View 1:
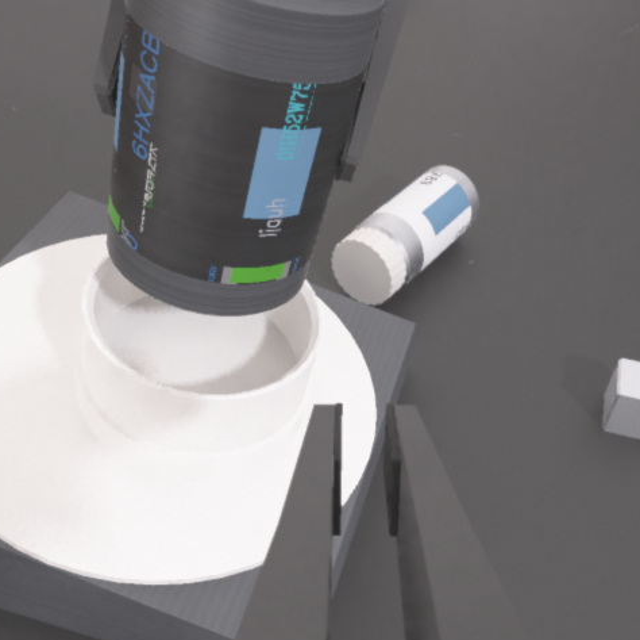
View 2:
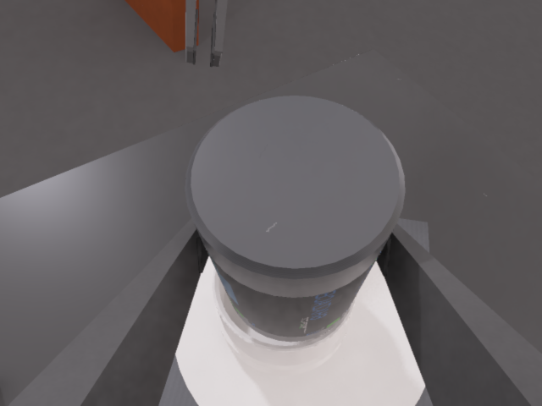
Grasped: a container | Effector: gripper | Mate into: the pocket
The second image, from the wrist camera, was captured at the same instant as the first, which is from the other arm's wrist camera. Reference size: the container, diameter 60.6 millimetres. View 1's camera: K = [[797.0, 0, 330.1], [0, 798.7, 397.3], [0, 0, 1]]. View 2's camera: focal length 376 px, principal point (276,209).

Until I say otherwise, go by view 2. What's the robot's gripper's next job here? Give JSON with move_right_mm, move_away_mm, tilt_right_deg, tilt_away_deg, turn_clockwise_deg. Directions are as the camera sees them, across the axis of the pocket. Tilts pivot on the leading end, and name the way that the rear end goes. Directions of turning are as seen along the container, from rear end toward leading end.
{"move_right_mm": -2.9, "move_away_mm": 6.1, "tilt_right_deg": 1, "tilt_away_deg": 6, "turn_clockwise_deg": 0}
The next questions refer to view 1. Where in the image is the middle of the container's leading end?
(208,256)
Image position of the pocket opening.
(206,305)
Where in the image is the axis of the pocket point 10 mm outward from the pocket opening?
(210,282)
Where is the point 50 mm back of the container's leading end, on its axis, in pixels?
(236,101)
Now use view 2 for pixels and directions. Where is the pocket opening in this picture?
(284,276)
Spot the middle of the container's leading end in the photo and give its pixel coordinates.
(290,276)
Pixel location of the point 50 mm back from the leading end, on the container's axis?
(292,230)
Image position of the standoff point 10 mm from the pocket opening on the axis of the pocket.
(285,268)
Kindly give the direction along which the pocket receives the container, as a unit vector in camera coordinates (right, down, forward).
[0.00, 0.58, 0.82]
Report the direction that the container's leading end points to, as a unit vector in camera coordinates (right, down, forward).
[0.02, 0.49, 0.87]
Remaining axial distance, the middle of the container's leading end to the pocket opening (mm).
14.2 mm
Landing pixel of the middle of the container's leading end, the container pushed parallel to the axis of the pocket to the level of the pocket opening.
(289,288)
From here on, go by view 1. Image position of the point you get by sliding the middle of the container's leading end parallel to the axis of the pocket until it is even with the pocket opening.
(203,290)
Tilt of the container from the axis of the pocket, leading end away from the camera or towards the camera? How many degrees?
towards, 6°
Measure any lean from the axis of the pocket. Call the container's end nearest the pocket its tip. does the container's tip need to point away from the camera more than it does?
yes
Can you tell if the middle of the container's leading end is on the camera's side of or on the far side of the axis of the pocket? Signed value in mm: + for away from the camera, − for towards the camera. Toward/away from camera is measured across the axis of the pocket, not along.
6.6
